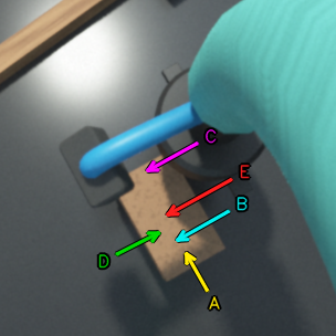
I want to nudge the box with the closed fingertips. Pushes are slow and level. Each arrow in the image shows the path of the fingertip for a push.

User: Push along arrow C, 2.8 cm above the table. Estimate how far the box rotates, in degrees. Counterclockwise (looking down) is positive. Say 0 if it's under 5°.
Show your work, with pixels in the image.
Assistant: The push goes from [196, 143] to [148, 170].
In the image, it goes mostly left.
The center of mass is at [166, 216].
The push's line passes above the center of mass.
Pushing left, above the center of mass, turns it counterclockwise.
Answer: 23
